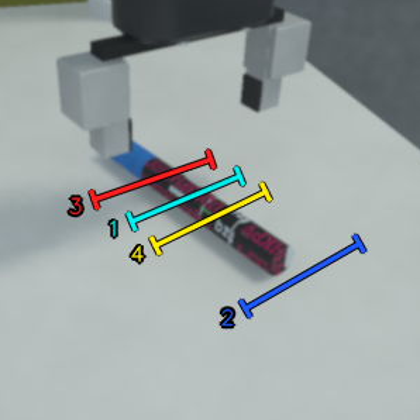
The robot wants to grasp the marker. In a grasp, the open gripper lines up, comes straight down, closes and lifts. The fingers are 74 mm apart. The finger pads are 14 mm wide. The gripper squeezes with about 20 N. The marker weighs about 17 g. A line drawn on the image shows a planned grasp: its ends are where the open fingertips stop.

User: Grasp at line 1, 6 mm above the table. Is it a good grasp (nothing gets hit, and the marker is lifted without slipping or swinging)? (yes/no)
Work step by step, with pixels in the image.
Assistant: Open fingertips: (131, 221) and (239, 176)
Way in: clear.
The fingers overlap it by 10 mm from their tips.
Width at the pads: 15 mm
Once gripped, the pads press on it head-on.
Weight: about 17 g
Center of mass: (185, 194), 2 mm horizontally from the middle of where it's gripped
The pads can hold that.
Answer: yes
